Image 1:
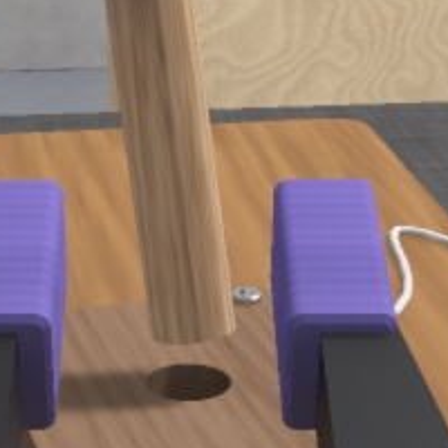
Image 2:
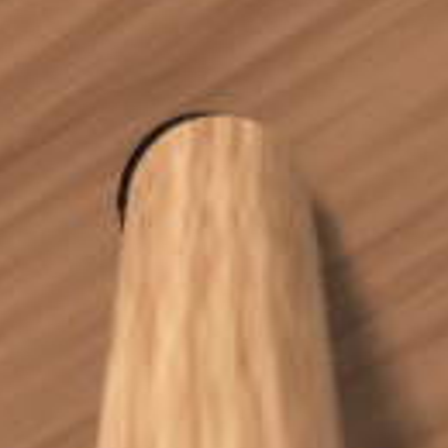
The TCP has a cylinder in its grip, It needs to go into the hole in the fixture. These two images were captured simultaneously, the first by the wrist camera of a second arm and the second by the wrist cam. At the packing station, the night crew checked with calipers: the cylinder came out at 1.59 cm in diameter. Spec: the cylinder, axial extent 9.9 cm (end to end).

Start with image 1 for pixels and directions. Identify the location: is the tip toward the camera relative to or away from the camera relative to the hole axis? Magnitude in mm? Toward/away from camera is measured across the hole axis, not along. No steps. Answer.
toward, 0.2 mm
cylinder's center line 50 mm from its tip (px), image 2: (219, 422)
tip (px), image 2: (219, 206)
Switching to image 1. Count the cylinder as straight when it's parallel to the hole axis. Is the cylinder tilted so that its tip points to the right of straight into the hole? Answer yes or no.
yes
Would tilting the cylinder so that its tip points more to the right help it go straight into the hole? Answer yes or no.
no
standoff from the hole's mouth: 10.6 mm
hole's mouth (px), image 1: (188, 381)
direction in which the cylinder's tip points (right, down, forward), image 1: [0.14, 0.96, 0.23]
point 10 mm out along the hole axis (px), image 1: (188, 333)
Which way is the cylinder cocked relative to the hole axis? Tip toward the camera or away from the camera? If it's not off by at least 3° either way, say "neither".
toward
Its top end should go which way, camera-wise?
Toward the camera.
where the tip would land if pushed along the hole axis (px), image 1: (193, 382)
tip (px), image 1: (193, 331)
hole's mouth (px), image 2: (206, 202)
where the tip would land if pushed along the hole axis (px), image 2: (206, 191)
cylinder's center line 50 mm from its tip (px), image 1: (158, 67)
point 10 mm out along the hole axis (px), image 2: (218, 216)
